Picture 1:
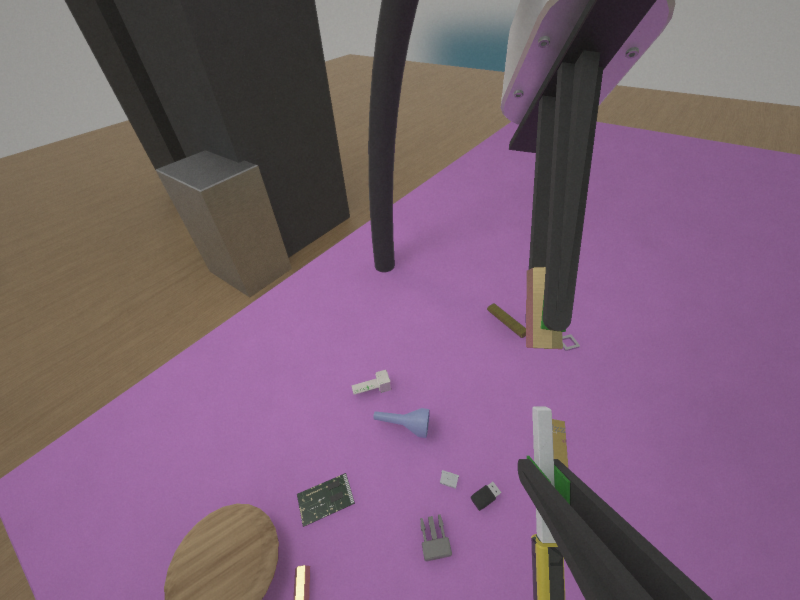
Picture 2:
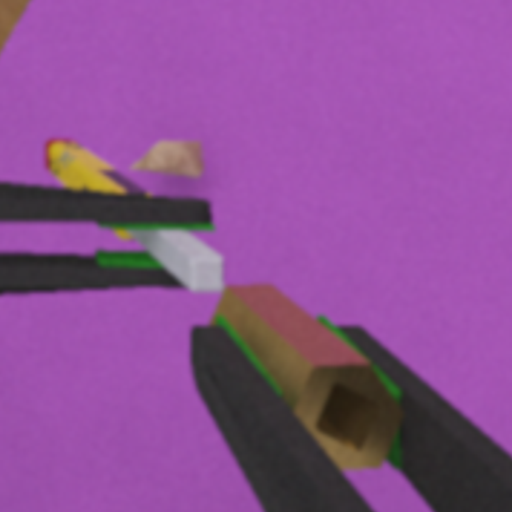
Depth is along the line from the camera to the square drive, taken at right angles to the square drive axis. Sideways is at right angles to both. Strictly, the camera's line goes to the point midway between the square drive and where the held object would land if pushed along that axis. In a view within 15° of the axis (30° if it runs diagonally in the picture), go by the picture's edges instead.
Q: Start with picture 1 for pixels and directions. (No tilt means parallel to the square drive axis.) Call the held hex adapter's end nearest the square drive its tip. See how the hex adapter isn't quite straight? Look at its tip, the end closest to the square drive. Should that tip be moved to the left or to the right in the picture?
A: Right
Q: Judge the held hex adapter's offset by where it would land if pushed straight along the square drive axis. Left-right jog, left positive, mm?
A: 1.9 mm
